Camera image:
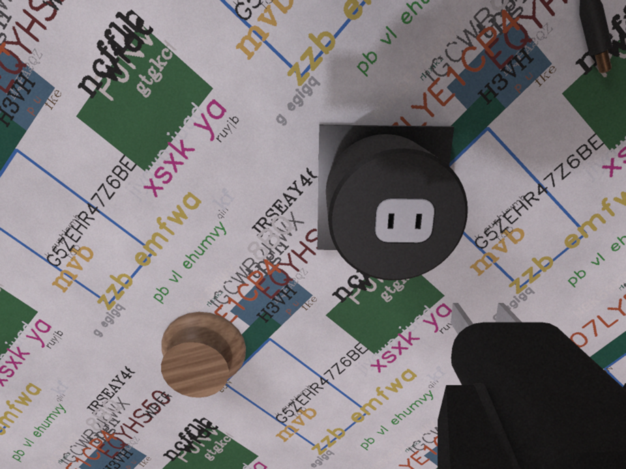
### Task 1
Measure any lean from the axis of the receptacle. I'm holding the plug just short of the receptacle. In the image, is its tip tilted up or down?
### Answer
Down
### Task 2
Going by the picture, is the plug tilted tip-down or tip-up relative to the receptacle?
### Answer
tip-down
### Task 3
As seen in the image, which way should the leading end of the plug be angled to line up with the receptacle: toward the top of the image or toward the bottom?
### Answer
top
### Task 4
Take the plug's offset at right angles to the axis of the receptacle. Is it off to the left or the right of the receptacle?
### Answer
right
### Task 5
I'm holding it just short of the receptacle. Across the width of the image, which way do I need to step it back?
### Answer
To the left.
